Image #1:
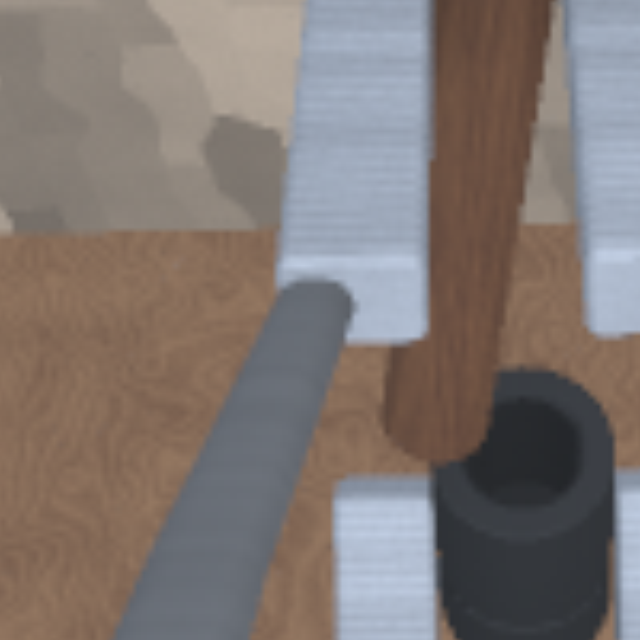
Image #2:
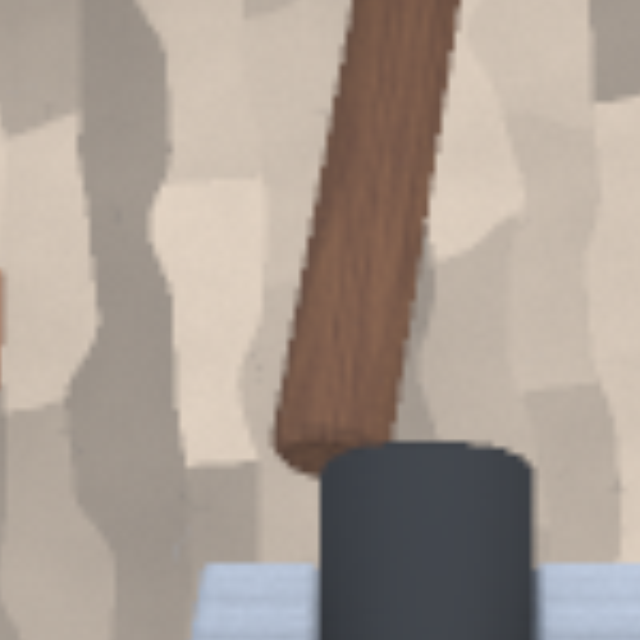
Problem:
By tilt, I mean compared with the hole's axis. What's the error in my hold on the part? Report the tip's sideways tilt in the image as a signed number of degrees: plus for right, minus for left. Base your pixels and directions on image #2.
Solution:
-8°
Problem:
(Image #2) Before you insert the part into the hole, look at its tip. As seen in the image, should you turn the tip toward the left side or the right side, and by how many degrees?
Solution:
The right side, 8 degrees
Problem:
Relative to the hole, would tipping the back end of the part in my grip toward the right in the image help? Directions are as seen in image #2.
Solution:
No
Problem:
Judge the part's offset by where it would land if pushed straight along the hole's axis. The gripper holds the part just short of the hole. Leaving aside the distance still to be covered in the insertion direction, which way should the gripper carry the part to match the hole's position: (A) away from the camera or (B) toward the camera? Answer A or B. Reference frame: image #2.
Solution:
B
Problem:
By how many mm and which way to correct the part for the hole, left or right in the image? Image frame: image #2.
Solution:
8.2 mm right
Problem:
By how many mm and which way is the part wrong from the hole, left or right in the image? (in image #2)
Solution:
8.2 mm left
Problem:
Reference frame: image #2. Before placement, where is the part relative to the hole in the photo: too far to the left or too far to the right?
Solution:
It's too far to the left.
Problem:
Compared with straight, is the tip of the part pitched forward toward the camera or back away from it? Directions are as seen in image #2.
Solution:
The tip is pitched forward toward the camera.
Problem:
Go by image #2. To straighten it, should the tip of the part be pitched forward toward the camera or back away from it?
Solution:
The tip should be pitched back away from the camera.
